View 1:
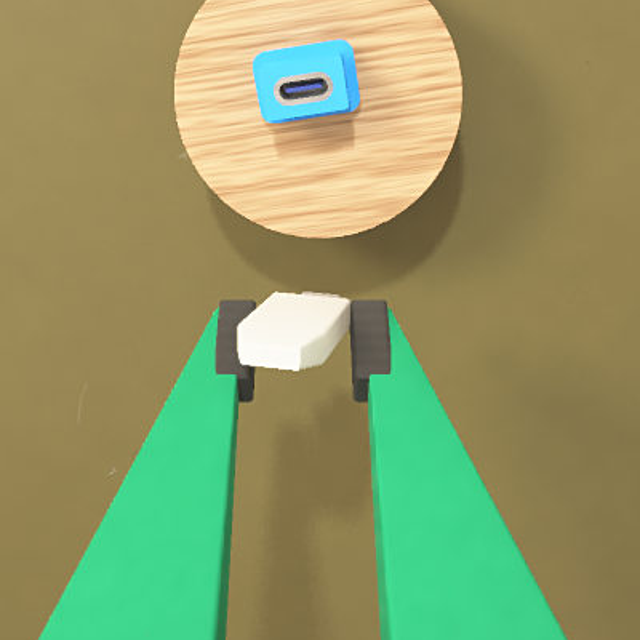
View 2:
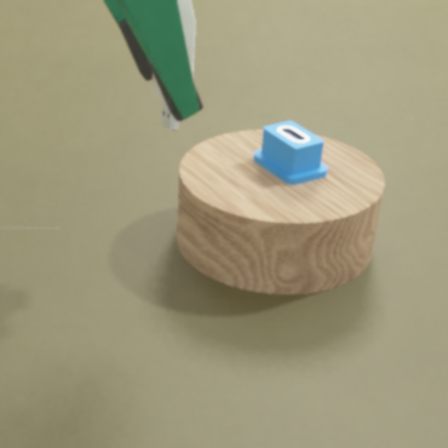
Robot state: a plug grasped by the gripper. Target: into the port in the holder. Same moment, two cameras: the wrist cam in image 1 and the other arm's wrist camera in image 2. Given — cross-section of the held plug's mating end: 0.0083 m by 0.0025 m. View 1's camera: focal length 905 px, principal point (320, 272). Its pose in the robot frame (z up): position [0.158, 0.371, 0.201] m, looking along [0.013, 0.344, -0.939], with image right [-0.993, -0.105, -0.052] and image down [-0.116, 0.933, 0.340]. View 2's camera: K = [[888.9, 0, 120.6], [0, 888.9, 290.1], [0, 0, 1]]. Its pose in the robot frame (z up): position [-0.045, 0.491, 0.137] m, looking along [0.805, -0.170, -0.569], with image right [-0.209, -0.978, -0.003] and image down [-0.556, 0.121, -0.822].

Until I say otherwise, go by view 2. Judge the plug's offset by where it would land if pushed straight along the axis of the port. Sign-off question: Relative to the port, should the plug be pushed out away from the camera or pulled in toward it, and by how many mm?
Out away from the camera, 20.0 mm
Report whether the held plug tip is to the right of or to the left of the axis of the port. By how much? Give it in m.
0.0326 m left
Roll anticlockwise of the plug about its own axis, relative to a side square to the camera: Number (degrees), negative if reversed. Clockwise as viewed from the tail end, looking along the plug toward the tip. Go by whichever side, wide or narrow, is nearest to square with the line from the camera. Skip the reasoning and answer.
+21
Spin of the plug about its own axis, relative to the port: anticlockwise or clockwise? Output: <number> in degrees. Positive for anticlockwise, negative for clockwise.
-10
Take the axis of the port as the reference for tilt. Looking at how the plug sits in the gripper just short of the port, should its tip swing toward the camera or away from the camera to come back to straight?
Its tip should swing 13° away from the camera.
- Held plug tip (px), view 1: (321, 299)
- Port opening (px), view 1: (303, 88)
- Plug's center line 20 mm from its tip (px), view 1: (292, 331)
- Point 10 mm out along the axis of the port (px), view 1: (299, 97)
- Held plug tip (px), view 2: (170, 127)
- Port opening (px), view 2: (293, 134)
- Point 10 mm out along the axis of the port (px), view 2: (297, 100)
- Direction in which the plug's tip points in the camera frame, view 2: [-0.02, 0.93, 0.38]
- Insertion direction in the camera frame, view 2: [0.00, 0.82, 0.57]
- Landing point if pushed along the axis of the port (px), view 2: (169, 159)
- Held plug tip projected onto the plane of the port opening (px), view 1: (323, 282)
